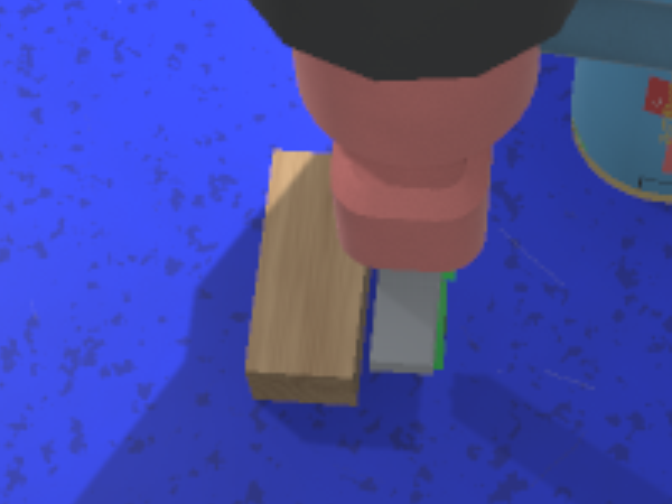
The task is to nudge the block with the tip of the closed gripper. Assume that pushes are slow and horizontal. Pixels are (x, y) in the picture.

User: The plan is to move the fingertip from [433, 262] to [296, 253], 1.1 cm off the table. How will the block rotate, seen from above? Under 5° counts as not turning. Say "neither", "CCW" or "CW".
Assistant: CCW
